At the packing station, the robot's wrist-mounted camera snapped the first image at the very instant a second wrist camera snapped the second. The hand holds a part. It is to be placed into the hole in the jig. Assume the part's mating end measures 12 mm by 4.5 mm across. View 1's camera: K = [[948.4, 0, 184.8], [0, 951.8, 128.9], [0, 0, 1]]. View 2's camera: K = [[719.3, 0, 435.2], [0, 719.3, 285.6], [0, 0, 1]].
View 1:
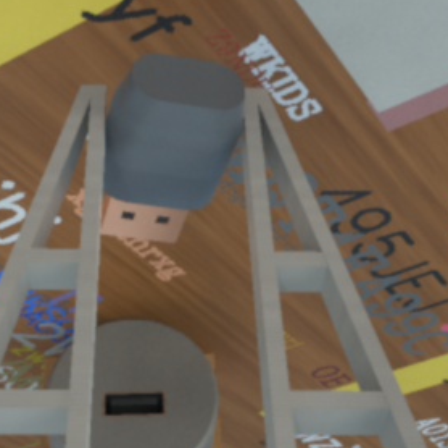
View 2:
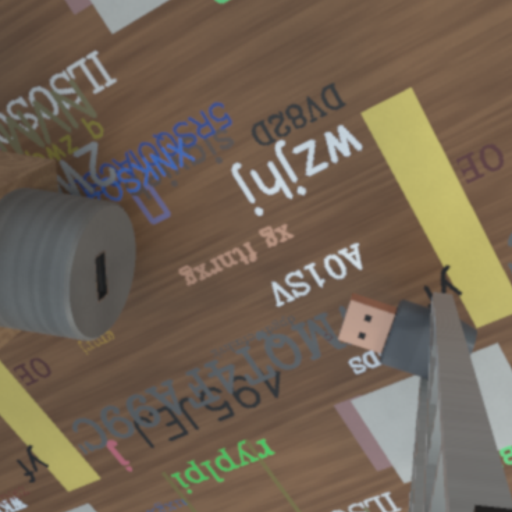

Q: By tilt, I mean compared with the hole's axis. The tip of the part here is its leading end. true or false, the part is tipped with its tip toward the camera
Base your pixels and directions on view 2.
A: true

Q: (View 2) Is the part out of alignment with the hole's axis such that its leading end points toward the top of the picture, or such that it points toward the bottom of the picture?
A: up
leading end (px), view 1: (137, 227)
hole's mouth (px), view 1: (134, 404)
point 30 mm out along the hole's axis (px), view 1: (136, 332)
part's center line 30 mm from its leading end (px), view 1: (183, 96)
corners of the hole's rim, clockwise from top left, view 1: (104, 394), (163, 392), (164, 414), (104, 415)
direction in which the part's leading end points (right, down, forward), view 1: [-0.24, 0.65, 0.72]
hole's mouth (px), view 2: (101, 276)
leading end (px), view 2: (344, 315)
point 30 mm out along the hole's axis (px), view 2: (217, 295)
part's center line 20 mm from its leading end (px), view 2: (419, 340)
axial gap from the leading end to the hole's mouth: 63 mm
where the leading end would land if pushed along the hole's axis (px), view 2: (101, 276)
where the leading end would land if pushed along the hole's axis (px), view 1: (133, 403)
